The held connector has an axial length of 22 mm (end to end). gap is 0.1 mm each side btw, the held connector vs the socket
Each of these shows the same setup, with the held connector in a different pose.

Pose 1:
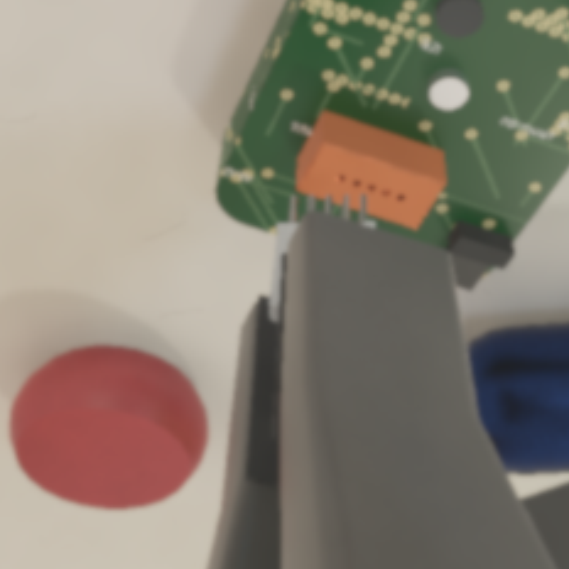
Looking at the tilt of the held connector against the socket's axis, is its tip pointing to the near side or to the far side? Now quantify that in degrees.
far side, 1°

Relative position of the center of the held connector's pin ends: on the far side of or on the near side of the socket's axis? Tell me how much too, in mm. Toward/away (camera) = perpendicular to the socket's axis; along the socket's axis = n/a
near side, 5.9 mm

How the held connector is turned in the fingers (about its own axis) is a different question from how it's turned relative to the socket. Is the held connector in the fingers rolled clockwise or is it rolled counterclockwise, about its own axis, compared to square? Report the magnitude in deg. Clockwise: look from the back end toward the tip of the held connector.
counterclockwise, 26°
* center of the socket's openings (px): (371,188)

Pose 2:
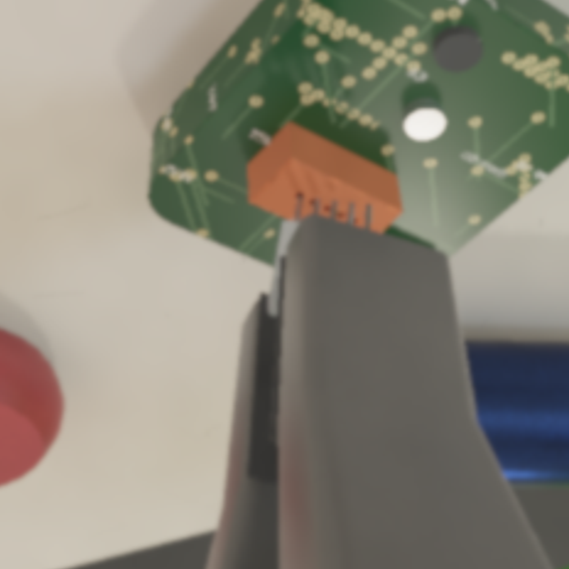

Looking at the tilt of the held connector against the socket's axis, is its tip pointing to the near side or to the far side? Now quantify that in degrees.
far side, 8°

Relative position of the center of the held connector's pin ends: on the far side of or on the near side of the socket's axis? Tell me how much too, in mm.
near side, 2.5 mm

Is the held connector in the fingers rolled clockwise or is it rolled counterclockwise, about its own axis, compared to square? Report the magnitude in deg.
counterclockwise, 18°
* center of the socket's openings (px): (327,208)

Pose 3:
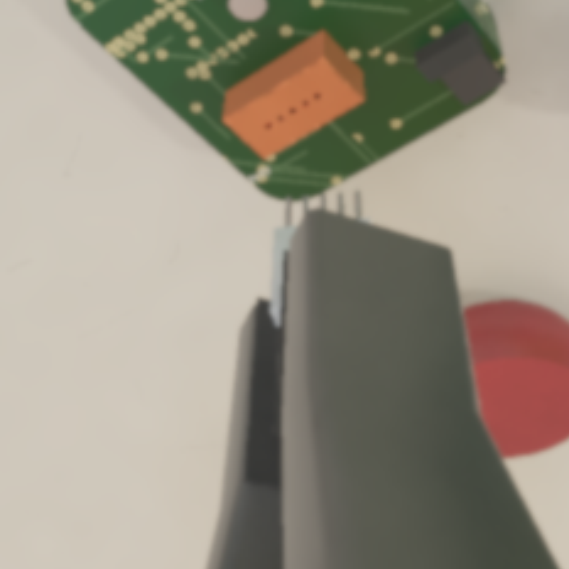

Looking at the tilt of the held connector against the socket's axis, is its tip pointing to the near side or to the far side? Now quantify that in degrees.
far side, 1°

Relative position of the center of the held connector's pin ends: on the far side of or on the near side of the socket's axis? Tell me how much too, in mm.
near side, 1.6 mm

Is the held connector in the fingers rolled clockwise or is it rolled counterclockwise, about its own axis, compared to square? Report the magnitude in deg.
counterclockwise, 30°
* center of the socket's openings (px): (292,111)

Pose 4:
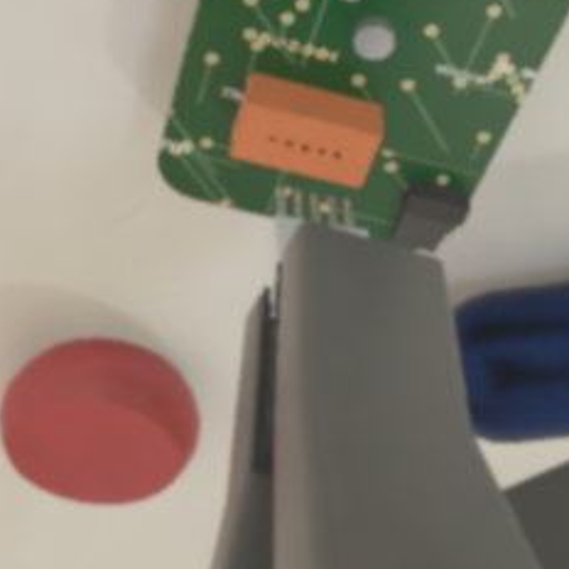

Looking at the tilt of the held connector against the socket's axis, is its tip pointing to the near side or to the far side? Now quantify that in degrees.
near side, 1°

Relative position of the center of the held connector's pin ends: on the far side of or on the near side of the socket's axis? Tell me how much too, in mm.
far side, 1.8 mm

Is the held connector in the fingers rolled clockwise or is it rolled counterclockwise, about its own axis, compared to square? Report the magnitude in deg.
counterclockwise, 4°
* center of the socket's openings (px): (305,148)
